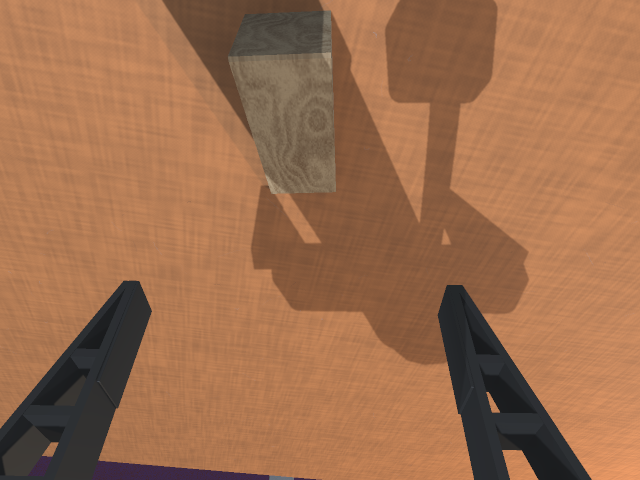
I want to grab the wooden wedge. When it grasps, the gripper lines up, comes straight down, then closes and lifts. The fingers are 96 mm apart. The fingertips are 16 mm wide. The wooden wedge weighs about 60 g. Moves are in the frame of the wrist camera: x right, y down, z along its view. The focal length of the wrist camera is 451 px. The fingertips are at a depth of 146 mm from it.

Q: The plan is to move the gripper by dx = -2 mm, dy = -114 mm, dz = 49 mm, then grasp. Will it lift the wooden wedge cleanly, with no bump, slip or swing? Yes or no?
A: Yes

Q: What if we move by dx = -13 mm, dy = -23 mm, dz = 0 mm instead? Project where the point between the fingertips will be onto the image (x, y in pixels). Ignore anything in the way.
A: (254, 228)

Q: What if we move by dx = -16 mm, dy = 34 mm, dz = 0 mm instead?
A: (242, 403)

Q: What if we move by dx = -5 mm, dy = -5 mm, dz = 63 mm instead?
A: (291, 269)

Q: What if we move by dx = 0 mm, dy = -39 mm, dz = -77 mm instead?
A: (264, 109)

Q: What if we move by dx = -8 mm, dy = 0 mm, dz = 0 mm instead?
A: (268, 298)

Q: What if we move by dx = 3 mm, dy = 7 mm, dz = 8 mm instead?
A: (303, 314)

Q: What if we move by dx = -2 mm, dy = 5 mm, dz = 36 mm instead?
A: (294, 299)

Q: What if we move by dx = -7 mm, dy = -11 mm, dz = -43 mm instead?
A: (252, 274)
